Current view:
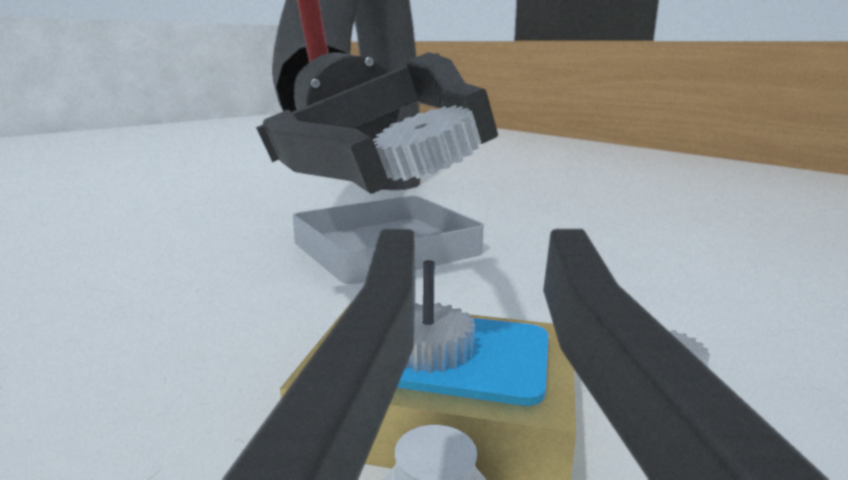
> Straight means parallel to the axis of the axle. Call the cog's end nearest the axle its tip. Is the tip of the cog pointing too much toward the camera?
No
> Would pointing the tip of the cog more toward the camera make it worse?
No
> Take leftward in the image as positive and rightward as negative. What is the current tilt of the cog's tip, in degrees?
-18°
